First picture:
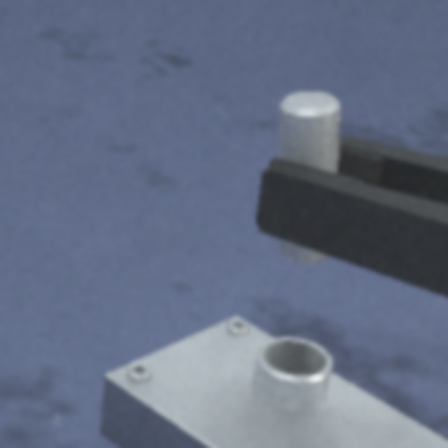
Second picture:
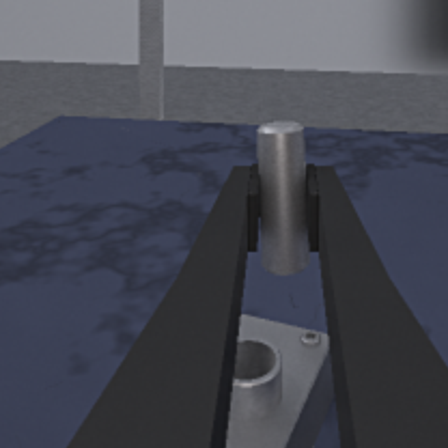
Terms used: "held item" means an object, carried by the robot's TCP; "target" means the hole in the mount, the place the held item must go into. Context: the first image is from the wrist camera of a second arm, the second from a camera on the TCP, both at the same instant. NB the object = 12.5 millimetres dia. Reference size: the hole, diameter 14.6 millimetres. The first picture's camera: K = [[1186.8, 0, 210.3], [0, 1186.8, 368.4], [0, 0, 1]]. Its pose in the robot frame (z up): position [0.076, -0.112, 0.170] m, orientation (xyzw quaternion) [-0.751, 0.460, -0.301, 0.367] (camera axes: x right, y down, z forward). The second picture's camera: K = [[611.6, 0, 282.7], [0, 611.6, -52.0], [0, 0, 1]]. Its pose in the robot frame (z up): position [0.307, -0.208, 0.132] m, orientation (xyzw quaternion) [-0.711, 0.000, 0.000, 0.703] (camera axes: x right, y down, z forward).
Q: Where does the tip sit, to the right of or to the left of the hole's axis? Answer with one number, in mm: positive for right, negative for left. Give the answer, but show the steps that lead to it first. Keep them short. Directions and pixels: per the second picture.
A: Tip at (286, 267), hole at (247, 359)
Gap along the axis ≈ 21.2 mm
Pushed straight in, it lands at (286, 348)
Its miss has a component of 38.6 px right
Scale that way ≈ 3.92 px/mm
Offset = 38.6 / 3.92 = 9.8 mm
=> 9.8

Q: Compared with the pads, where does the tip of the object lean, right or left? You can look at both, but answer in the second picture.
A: right

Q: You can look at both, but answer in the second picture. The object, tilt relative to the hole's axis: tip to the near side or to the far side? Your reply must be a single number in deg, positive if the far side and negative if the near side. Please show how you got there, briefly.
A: If it were straight, the object would be seen about 62° from end-on
It's seen about 70° from end-on
Its upper end leans 70 - 62 = 8° to the far side, so its tip points to the near side
=> -8

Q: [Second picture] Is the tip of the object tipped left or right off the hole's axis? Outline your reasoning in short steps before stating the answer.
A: Tip at (286, 267)
30 mm back along its center line: (281, 147)
If it were straight, that would be at (286, 151)
The difference has a component of 4.7 px left
At about 3.83 px/mm, that's 4.7 / 3.83 = 1.2 mm
Its upper end leans asin(1.2 / 30) = 2° that way, so its tip points right
=> right

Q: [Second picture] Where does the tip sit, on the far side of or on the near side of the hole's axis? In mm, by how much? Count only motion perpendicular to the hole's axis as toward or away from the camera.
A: 3.9 mm to the far side

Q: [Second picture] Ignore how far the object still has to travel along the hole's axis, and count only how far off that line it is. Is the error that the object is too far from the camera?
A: Yes
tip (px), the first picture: (307, 253)
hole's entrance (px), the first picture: (295, 357)
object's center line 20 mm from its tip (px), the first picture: (308, 170)
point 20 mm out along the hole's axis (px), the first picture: (309, 281)
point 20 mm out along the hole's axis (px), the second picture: (247, 280)
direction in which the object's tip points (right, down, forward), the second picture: [0.04, 0.99, -0.12]
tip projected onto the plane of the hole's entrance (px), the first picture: (292, 333)
